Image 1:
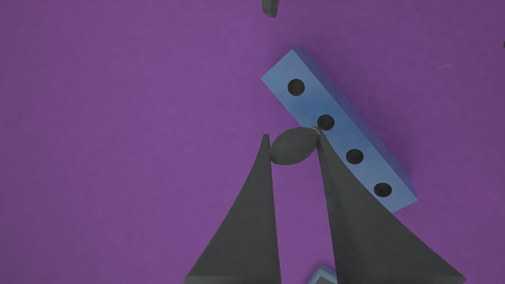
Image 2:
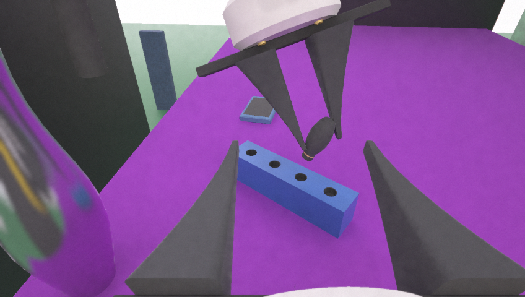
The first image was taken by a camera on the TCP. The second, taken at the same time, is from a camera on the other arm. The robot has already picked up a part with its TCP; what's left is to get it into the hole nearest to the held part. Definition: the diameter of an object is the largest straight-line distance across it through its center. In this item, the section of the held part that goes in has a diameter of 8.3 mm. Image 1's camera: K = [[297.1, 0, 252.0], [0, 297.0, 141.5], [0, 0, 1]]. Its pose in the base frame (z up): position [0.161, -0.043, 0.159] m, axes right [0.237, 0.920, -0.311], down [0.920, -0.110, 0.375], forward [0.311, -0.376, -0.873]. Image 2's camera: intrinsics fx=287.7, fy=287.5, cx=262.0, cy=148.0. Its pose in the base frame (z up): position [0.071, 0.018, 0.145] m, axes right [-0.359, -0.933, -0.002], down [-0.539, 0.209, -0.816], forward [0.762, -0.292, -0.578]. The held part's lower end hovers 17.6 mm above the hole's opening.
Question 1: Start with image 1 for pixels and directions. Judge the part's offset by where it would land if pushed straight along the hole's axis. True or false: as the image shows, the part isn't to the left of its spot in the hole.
False
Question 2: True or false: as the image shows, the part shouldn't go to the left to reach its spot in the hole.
True
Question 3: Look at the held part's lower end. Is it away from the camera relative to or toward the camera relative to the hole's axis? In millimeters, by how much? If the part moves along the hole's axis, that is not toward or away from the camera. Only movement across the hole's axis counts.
away, 1 mm
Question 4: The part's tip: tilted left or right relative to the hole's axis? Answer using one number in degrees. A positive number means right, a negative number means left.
+22
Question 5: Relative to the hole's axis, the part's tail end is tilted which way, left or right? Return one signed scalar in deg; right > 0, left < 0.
-22
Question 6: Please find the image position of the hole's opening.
(325, 122)
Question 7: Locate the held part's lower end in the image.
(316, 134)
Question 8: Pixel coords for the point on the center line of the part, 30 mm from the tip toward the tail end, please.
(278, 153)
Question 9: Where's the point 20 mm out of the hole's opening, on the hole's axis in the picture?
(321, 136)
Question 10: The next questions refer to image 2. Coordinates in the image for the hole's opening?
(300, 177)
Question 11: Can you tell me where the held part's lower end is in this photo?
(306, 157)
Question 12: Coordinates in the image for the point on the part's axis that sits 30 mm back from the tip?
(328, 122)
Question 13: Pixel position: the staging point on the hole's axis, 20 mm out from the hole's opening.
(303, 155)
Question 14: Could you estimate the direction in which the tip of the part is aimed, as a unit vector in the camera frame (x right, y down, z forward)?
[-0.38, 0.77, 0.51]
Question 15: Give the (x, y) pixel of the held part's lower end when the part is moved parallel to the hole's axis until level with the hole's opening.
(304, 176)
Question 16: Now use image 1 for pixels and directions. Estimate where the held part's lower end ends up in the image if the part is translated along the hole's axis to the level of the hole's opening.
(320, 122)
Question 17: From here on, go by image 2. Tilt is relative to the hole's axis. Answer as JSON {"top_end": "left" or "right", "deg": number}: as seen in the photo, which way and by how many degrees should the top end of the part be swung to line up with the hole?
{"top_end": "left", "deg": 22}
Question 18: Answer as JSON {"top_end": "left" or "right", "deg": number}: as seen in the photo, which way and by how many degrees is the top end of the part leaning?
{"top_end": "right", "deg": 22}
